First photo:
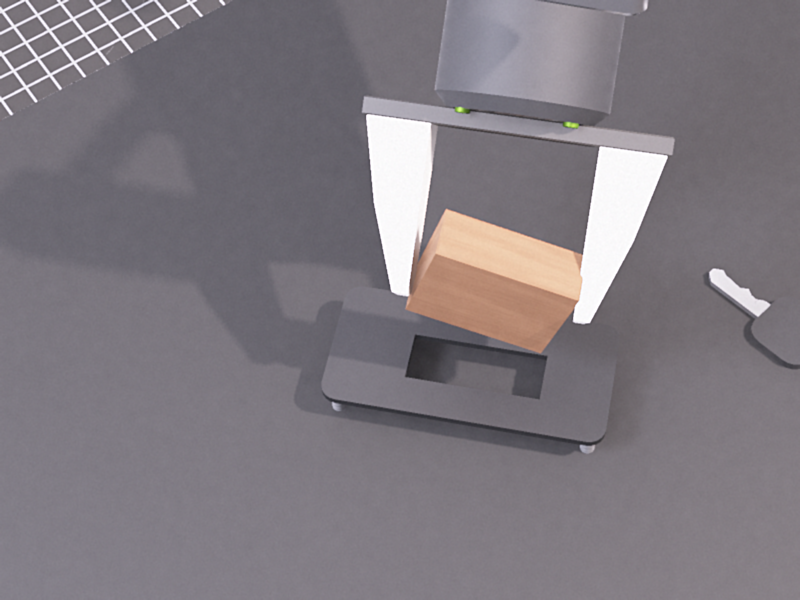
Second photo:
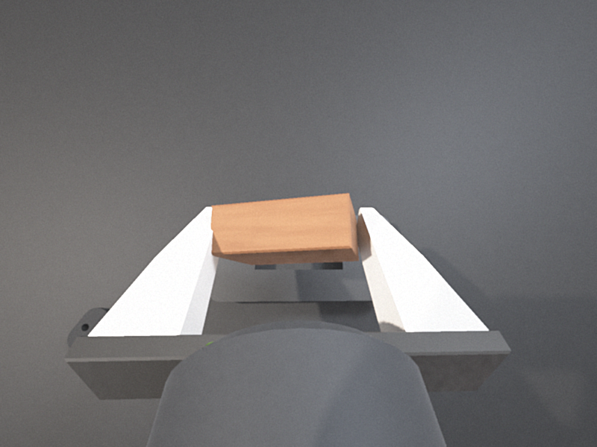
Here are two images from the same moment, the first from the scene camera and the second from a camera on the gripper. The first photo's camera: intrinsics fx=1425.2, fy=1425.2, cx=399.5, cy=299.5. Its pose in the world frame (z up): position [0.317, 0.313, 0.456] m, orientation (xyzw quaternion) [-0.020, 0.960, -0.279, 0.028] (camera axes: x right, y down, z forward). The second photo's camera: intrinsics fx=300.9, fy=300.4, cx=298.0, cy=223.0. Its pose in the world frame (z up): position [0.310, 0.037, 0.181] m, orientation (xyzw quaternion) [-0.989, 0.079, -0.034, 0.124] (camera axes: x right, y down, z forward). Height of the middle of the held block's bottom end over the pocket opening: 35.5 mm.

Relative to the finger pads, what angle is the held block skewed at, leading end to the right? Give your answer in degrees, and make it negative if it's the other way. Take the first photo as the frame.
-17

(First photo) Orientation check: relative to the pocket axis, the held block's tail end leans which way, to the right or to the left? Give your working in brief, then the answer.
Leading end at (477, 310)
30 mm back along its center line: (505, 266)
If it were straight, that would be at (477, 260)
The difference has a component of 27.9 px to the right
At about 3.16 px/mm, that's 27.9 / 3.16 = 8.8 mm
Its tail end leans asin(8.8 / 30) = 17° that way, so its leading end points to the left
Answer: right

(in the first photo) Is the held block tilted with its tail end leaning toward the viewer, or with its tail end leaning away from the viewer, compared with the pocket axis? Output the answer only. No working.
toward
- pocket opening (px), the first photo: (476, 366)
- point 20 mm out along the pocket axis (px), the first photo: (476, 337)
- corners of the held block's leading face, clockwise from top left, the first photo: (416, 269), (545, 312), (538, 351), (407, 309)
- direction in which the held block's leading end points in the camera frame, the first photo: [-0.25, 0.48, 0.84]
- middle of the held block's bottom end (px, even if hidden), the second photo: (302, 243)
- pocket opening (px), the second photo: (299, 253)
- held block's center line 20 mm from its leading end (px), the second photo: (290, 235)
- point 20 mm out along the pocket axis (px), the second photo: (301, 247)
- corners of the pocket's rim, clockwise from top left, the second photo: (255, 237), (341, 237), (342, 269), (254, 269)
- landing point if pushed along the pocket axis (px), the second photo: (298, 255)
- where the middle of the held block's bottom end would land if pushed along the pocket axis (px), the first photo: (477, 363)

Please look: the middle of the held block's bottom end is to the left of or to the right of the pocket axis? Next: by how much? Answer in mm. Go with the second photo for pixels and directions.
0.1 mm left
